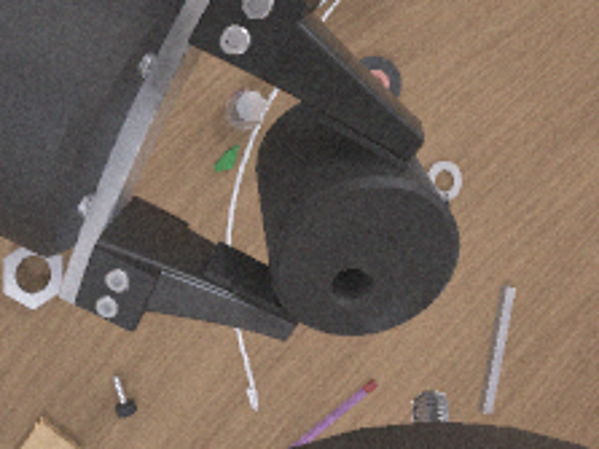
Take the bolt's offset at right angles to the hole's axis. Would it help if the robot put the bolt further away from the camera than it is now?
No
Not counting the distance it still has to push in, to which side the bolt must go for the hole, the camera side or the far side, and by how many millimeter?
To the camera side, 17.7 mm.
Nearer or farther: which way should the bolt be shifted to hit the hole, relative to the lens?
Nearer
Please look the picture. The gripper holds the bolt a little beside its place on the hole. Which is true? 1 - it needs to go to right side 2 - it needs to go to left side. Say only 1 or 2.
2
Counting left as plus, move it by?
8.0 mm
